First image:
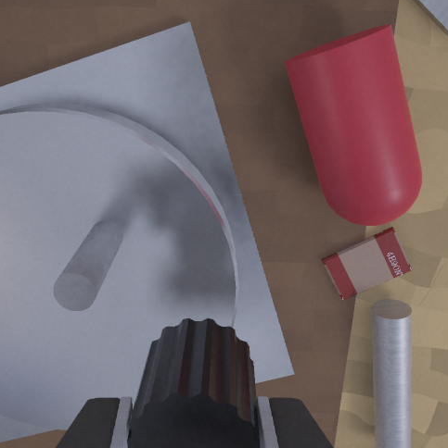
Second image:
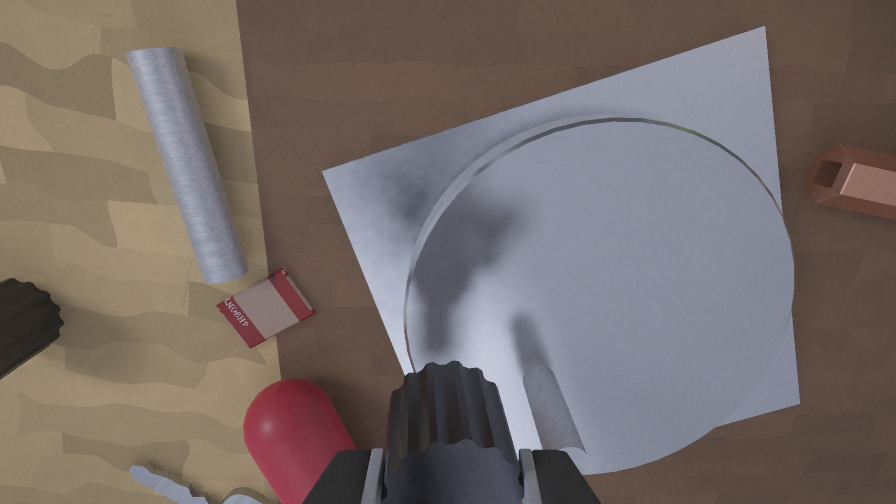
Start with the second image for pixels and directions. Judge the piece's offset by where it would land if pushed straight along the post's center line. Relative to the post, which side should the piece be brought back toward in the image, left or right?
Right
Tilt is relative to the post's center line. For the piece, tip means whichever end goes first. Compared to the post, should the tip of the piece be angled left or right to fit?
Right.
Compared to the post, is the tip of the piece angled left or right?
Left.
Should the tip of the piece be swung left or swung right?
It should be swung right.
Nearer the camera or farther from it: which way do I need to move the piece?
Farther from it.
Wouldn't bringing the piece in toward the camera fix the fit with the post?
No
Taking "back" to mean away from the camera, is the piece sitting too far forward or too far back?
too far forward
